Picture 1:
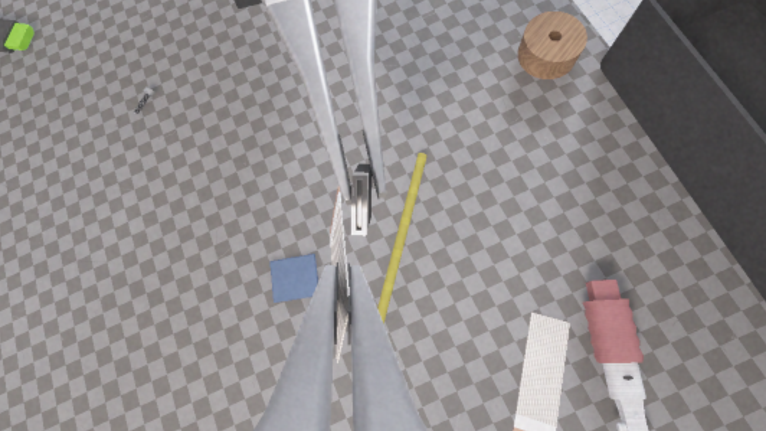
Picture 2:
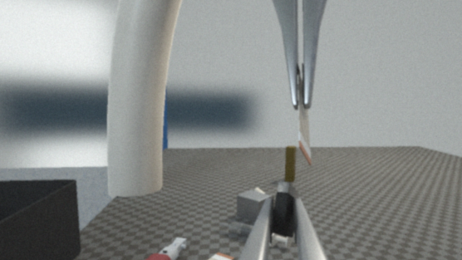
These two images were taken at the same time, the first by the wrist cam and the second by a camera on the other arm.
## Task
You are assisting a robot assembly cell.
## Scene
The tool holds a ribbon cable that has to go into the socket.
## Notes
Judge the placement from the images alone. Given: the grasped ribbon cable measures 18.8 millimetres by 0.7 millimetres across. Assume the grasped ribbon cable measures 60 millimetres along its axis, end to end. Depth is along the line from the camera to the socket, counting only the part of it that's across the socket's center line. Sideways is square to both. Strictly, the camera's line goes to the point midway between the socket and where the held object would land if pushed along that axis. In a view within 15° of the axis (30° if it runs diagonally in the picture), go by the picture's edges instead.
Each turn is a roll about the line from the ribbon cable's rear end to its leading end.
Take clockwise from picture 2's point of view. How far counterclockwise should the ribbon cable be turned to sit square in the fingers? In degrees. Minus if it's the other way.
-9
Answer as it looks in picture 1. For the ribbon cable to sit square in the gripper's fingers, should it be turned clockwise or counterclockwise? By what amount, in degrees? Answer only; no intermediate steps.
9 degrees counterclockwise
